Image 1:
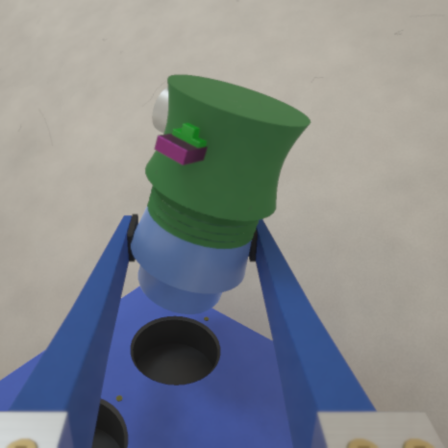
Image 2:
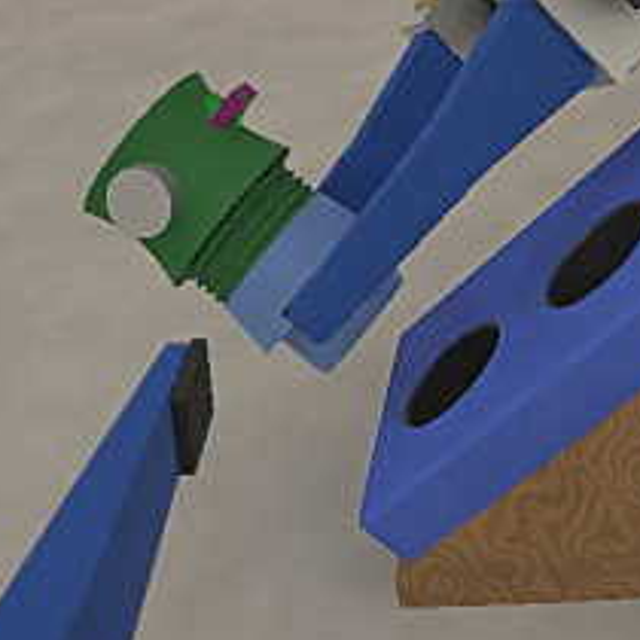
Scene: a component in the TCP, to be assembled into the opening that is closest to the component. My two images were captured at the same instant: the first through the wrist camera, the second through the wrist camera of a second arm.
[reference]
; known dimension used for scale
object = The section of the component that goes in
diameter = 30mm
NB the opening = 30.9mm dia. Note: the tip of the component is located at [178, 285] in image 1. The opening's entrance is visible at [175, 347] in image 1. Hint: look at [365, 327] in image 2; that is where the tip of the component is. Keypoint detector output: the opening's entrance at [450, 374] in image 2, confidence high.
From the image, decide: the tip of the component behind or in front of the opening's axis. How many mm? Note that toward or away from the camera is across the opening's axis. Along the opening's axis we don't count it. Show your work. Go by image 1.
Image 1: tip at [178, 285], opening at [175, 347]
Image 2: tip at [365, 327], opening at [450, 374]
Let g be the gap along the axis, d the offset away from image 1's camera, and s the offset to the right in image 1
s ≈ -0.1 mm
In image 1 it looks 20.4 mm out along the axis: 0.7 g + 0.71 d = 20.4
In image 2 it looks 22.2 mm out along the axis: 0.95 g - 0.06 d + 0.32 s = 22.2
Solving: g = 23.7 mm, d = 5.3 mm
Final answer: behind, 5.3 mm
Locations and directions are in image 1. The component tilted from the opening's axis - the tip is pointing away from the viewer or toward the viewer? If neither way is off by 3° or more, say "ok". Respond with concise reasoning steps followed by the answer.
If it were straight, the component would be seen about 52° from end-on
It's seen about 53° from end-on
Its back end leans 53 - 52 = 1° away from the viewer, so its tip points toward the viewer
Final answer: ok
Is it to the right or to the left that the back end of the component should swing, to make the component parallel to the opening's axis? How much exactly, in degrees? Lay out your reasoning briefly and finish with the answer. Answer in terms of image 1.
Tip at [178, 285]
50 mm back along its center line: [220, 156]
If it were straight, that would be at [186, 150]
The difference has a component of 34.5 px to the right
At about 3.3 px/mm, that's 34.5 / 3.3 = 10.5 mm
Its back end leans asin(10.5 / 50) = 12° that way, so its tip points to the left
Final answer: left, 12°
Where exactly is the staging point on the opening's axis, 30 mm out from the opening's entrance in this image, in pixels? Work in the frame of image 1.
[179, 279]
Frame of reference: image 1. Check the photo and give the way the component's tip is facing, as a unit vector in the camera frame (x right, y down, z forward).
[-0.27, 0.88, 0.40]
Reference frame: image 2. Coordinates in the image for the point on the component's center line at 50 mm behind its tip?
[200, 191]
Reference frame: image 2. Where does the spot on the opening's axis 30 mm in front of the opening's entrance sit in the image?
[359, 293]
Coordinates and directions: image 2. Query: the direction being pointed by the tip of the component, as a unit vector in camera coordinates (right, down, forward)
[0.77, 0.63, 0.06]
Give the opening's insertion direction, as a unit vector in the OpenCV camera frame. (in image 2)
[0.71, 0.65, 0.26]
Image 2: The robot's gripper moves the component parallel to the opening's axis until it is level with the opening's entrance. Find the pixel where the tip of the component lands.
[438, 390]
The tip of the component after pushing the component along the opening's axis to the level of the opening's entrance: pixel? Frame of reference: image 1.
[175, 337]
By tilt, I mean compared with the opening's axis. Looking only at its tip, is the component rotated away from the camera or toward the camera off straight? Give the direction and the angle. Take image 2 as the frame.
Toward the camera, 12°
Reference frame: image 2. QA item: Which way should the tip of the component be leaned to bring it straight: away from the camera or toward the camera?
The tip should be leaned 12° away from the camera.
